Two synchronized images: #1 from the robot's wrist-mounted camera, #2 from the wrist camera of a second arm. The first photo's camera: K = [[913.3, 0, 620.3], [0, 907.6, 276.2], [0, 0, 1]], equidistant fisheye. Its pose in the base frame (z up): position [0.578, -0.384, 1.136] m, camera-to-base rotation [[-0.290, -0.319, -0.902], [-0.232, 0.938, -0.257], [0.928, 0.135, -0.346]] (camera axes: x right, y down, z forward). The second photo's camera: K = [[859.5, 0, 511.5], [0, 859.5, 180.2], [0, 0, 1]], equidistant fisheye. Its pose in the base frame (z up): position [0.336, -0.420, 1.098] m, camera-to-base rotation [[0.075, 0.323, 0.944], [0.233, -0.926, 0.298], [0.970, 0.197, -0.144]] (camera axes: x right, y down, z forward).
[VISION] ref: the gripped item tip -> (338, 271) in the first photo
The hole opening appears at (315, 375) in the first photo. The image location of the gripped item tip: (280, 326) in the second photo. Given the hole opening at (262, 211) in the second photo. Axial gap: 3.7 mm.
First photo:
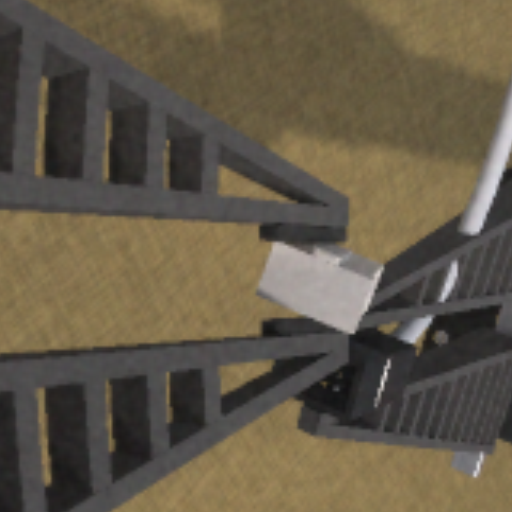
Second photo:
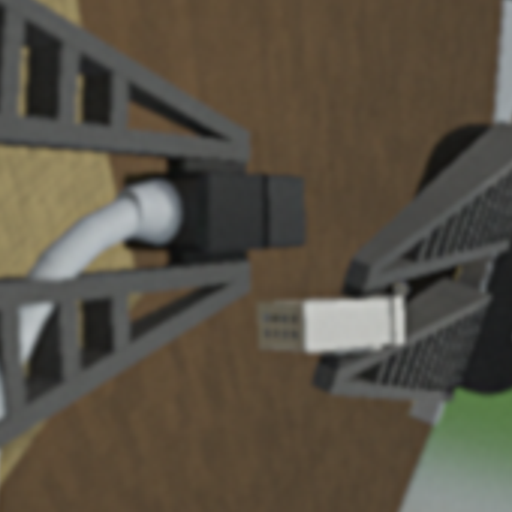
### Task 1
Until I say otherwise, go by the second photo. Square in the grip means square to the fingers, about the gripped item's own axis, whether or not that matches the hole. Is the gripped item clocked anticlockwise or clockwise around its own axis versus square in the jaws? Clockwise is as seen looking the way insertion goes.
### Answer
Clockwise
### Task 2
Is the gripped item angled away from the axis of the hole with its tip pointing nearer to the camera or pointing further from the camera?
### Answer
Further
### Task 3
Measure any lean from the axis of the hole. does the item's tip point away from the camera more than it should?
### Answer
yes
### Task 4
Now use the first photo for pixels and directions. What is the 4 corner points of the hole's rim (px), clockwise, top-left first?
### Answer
(287, 337), (357, 367), (344, 413), (275, 382)
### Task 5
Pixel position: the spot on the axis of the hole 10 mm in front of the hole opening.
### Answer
(285, 384)
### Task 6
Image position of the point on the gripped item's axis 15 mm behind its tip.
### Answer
(321, 282)
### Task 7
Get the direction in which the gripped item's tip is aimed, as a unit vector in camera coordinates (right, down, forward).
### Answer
[-0.15, -0.11, 0.98]
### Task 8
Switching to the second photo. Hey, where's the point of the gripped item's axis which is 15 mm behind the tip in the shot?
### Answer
(349, 321)
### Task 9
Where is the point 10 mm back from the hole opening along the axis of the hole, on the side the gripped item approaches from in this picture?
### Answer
(297, 211)
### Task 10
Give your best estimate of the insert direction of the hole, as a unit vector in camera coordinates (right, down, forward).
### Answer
[-0.34, -0.03, -0.94]
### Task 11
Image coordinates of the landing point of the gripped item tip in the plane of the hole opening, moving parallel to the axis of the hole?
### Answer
(267, 328)
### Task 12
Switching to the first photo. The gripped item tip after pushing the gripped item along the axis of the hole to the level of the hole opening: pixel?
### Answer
(348, 270)
